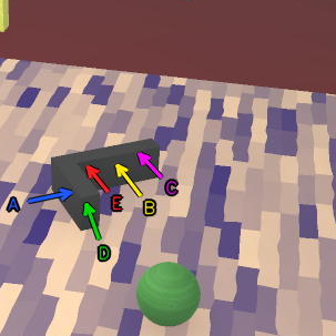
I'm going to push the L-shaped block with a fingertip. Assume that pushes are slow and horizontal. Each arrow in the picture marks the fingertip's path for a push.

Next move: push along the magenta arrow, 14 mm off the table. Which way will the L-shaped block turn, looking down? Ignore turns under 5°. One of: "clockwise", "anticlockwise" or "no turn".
anticlockwise
